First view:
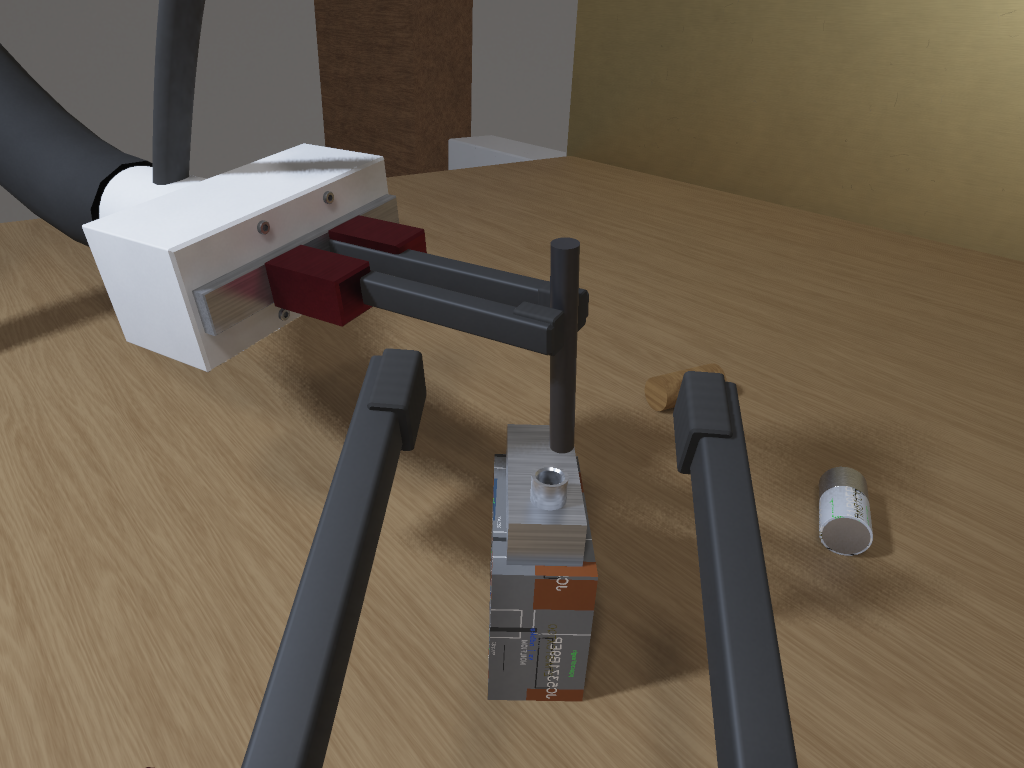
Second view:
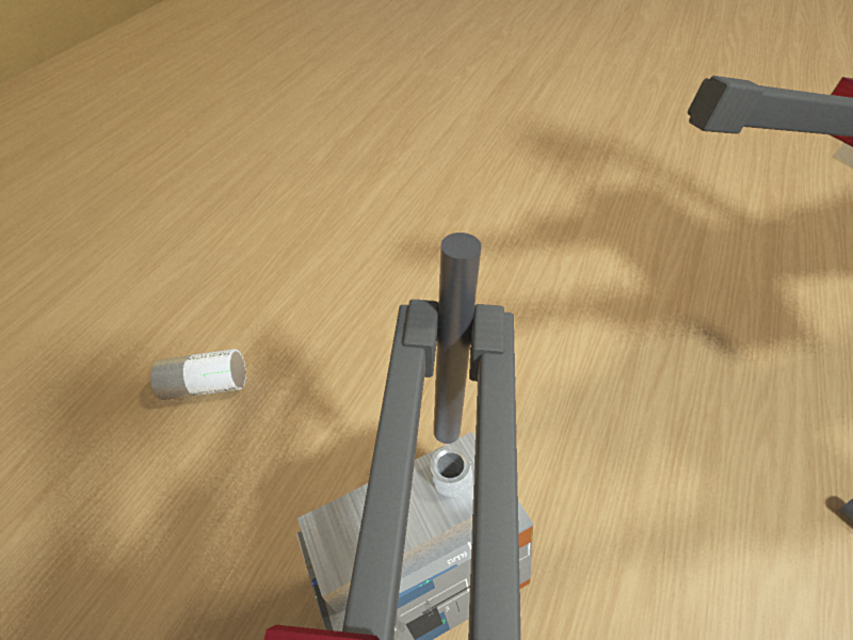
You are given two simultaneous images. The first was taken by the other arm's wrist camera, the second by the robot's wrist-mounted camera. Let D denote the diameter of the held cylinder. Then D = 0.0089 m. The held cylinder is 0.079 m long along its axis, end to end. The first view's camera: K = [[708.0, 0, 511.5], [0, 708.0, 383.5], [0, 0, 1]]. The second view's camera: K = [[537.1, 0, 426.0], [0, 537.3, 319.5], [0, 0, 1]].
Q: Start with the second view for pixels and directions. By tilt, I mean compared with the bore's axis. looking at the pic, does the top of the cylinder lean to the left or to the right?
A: right

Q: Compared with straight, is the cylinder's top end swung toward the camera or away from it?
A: The top end is swung toward the camera.

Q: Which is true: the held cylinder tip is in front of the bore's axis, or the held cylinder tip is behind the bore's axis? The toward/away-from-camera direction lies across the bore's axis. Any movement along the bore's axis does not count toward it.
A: Behind

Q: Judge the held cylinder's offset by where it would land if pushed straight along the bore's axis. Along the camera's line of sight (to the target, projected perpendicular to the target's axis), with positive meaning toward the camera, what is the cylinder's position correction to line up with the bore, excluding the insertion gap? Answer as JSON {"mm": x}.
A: {"mm": 4}

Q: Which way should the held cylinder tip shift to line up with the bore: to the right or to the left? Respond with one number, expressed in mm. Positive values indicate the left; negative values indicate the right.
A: 1
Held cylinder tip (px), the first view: (561, 445)
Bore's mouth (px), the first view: (550, 475)
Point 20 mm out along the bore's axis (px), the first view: (553, 430)
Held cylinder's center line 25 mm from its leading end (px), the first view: (562, 389)
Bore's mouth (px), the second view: (450, 464)
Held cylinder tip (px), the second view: (446, 431)
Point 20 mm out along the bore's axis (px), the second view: (444, 433)
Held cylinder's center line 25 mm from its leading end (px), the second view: (450, 387)
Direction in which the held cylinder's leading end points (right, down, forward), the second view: [-0.01, 0.67, 0.74]
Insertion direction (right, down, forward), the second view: [0.12, 0.67, 0.73]
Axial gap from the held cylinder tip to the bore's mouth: 15 mm
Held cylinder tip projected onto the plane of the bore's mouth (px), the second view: (451, 454)
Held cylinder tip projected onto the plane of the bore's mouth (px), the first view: (558, 479)

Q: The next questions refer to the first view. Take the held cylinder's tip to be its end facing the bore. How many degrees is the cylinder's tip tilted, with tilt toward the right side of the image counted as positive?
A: 3°

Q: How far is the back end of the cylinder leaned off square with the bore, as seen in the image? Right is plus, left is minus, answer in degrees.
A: -3°
